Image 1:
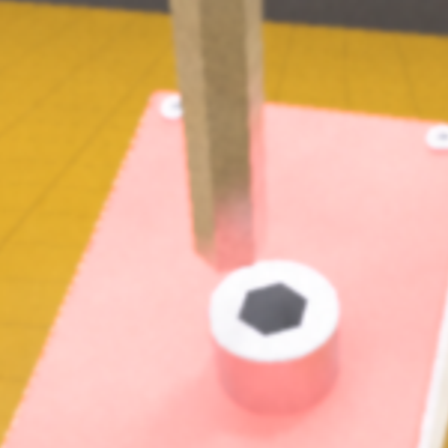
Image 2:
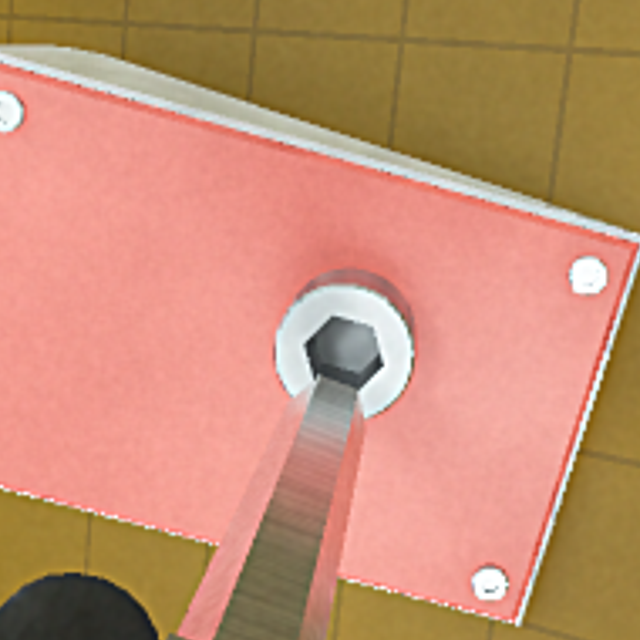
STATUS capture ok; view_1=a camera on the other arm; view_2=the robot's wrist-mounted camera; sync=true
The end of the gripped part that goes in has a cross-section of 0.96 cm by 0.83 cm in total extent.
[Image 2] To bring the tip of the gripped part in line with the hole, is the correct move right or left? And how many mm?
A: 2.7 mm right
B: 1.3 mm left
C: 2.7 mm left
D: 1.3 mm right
D
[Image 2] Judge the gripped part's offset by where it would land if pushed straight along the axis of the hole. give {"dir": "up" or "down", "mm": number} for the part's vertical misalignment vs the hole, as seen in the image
{"dir": "down", "mm": 4.7}
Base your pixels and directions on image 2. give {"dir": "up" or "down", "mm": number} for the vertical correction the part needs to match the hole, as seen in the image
{"dir": "up", "mm": 4.7}
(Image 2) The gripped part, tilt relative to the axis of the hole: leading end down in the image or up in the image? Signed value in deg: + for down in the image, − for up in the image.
+2
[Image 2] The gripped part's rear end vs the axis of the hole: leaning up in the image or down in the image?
up
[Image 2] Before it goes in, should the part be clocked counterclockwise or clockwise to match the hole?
counterclockwise
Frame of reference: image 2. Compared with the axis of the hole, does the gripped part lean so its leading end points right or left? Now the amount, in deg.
0°
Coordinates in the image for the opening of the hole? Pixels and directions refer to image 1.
(273, 308)
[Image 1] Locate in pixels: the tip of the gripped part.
(231, 249)
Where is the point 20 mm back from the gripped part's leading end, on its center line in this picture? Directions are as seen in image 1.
(223, 132)
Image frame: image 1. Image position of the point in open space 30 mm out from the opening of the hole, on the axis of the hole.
(258, 141)
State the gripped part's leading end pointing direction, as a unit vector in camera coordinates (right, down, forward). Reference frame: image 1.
[-0.01, 0.63, 0.77]
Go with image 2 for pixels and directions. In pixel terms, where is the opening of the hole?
(344, 355)
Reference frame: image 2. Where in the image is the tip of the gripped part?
(327, 414)
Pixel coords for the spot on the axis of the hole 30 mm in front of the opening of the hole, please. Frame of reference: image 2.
(325, 419)
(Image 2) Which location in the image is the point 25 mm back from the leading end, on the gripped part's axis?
(309, 469)
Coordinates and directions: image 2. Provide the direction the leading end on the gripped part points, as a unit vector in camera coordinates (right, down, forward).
[0.02, -0.25, 0.97]
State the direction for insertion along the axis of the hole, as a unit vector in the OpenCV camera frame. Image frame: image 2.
[0.02, -0.29, 0.96]
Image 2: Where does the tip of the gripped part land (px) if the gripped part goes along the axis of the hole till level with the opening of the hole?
(333, 392)
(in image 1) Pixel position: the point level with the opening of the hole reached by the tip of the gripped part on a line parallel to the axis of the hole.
(237, 303)
